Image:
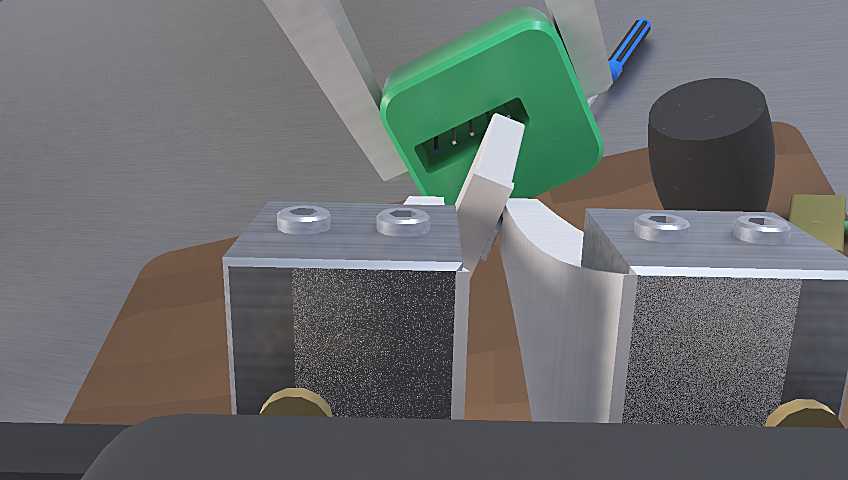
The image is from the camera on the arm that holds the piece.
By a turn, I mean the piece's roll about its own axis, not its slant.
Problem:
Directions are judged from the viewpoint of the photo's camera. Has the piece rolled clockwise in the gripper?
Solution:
yes
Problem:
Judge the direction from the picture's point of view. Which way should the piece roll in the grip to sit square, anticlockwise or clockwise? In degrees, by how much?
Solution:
17° anticlockwise
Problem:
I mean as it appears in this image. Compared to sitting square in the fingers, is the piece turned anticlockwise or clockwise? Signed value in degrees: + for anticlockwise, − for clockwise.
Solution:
-17
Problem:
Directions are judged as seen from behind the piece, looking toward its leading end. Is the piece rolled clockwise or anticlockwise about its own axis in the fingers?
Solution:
clockwise
